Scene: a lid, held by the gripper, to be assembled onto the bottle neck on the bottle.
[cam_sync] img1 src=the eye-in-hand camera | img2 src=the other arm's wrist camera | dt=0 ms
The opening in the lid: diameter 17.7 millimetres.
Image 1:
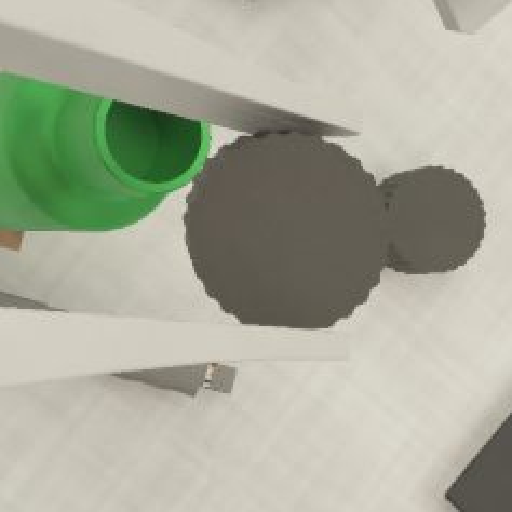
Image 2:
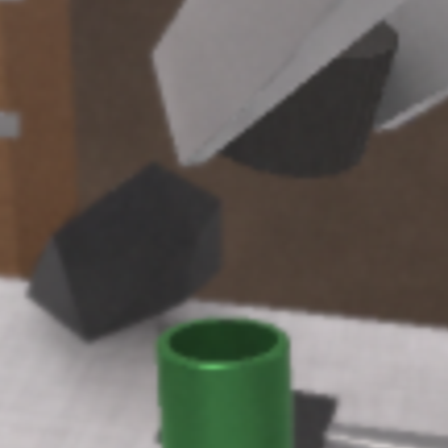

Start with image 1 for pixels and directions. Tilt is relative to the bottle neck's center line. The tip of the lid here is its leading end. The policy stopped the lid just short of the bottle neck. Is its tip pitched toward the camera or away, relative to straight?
Its tip is pitched away from the camera.
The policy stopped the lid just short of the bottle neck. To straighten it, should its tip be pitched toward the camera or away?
Its tip should be pitched toward the camera.
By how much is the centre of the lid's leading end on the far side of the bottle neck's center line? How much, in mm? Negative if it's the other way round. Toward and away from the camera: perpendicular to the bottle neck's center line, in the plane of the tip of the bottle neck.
+5.9
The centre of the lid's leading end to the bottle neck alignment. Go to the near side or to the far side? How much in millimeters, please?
Near side, 5.9 mm
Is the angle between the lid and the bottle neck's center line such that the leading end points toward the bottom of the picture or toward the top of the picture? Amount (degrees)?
Up, 3°
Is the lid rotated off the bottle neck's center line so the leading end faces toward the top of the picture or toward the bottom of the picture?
Up
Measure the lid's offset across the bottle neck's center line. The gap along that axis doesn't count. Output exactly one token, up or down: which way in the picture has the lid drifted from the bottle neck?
down
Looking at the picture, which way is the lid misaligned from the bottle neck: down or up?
Down
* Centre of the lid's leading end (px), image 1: (278, 223)
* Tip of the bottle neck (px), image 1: (154, 132)
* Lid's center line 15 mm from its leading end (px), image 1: (290, 234)
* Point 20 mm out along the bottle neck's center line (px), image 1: (212, 123)
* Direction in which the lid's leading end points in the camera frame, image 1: [-0.23, -0.19, 0.95]
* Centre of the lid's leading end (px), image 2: (274, 130)
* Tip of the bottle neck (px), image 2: (222, 340)
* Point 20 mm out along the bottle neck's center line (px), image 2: (217, 184)
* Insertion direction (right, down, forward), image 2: [0.05, 0.97, 0.25]
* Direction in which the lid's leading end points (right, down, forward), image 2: [-0.17, 0.85, 0.50]
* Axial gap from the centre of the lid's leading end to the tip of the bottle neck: 23.8 mm
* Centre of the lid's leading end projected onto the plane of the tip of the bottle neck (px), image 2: (279, 305)
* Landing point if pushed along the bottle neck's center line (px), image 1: (204, 223)
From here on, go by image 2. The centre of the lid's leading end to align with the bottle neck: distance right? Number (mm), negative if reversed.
-7.3
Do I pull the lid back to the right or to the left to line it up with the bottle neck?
left
